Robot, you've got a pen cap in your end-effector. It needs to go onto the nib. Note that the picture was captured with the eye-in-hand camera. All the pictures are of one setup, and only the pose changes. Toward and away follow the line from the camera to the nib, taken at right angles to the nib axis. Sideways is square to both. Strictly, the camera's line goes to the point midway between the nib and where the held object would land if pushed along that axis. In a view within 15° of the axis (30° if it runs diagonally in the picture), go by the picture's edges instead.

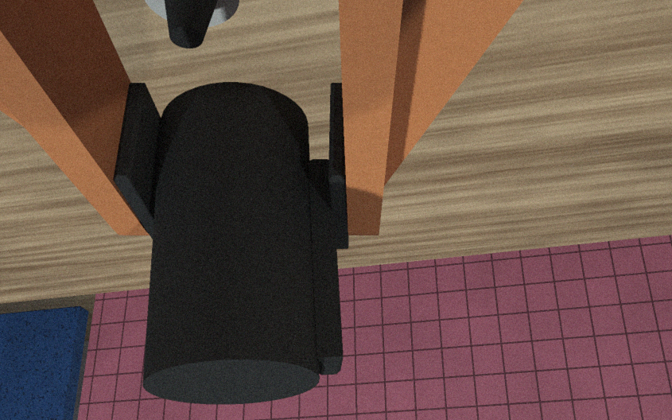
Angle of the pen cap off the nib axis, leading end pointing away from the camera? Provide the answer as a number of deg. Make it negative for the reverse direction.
2
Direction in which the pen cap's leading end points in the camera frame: [-0.07, -0.89, 0.45]
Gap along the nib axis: 1.30 cm

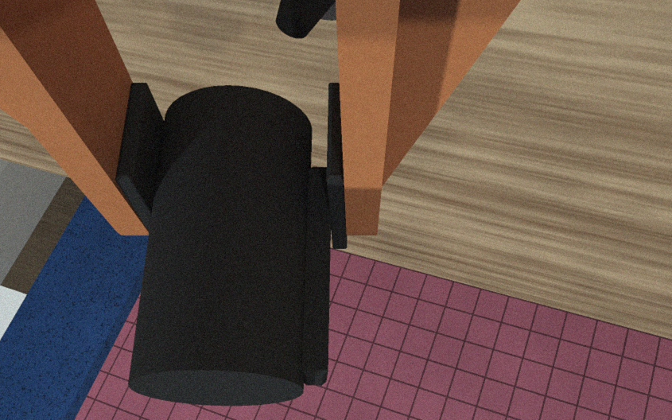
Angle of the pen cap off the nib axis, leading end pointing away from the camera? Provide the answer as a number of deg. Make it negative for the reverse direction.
8
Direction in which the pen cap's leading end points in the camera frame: [0.00, -0.91, 0.42]
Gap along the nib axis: 1.32 cm

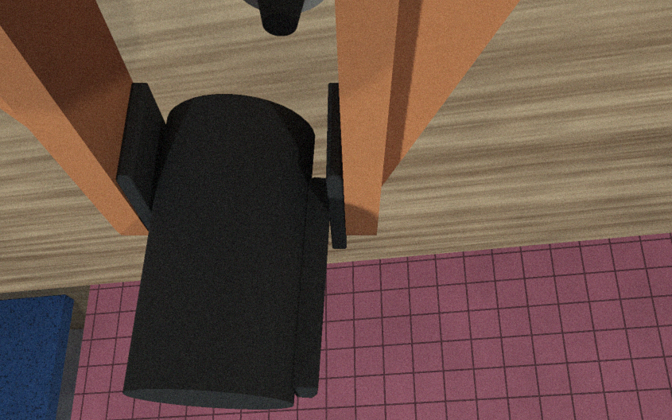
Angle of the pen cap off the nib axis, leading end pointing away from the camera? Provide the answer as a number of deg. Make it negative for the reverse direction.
-5
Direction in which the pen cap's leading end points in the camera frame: [0.05, -0.94, 0.35]
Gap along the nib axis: 1.23 cm
